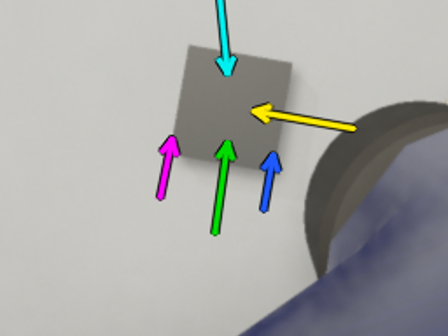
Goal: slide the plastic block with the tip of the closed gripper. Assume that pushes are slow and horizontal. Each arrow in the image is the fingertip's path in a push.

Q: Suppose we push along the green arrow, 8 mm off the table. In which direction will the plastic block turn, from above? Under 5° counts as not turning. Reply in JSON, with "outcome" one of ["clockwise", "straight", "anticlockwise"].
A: {"outcome": "straight"}
